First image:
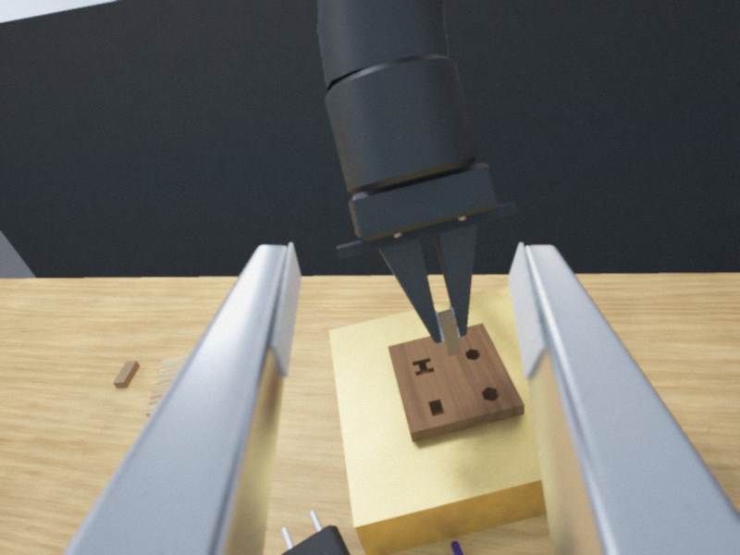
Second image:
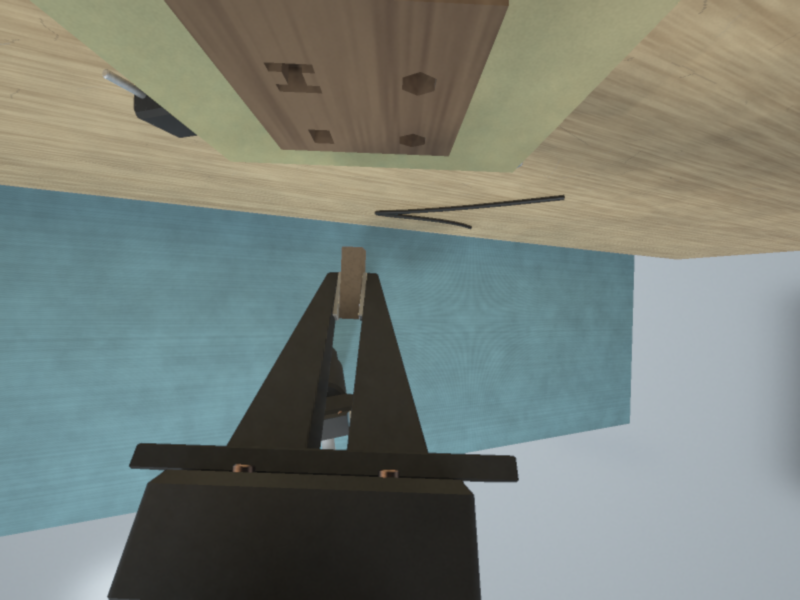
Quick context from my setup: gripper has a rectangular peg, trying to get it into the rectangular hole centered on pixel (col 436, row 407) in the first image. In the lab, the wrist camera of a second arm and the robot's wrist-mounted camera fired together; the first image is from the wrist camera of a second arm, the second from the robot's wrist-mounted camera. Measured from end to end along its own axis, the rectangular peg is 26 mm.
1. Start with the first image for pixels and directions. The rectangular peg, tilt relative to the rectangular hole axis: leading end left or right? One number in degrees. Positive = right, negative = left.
+1
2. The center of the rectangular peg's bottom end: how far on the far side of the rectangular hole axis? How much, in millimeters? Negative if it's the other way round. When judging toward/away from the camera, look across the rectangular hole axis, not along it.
+7.3
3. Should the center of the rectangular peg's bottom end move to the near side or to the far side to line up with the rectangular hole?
near side
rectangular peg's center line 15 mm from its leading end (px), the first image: [448, 330]
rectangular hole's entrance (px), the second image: [321, 137]
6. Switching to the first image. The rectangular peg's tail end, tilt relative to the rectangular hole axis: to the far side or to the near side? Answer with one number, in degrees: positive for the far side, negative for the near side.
0
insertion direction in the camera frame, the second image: [0.03, -1.00, 0.01]
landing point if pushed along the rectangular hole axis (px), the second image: [358, 132]
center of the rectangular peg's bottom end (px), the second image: [354, 248]
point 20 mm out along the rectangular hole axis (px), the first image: [433, 386]
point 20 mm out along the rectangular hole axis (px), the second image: [320, 189]
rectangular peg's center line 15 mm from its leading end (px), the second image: [352, 289]
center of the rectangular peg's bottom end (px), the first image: [451, 348]
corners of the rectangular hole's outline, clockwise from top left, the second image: [307, 129], [329, 130], [334, 143], [315, 143]
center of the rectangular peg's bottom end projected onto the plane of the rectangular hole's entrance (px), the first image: [456, 395]
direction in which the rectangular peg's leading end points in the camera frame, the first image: [0.18, 0.77, 0.61]
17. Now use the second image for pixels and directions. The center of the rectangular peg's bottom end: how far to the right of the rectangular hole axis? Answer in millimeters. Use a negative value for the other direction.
+13.4
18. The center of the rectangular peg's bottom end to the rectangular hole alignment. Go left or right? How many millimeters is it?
13.4 mm left
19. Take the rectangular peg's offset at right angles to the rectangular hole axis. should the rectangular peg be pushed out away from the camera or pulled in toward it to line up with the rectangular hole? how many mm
pushed out away from the camera, 7.5 mm
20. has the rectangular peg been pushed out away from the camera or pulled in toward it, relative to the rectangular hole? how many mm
pulled in toward the camera, 7.5 mm
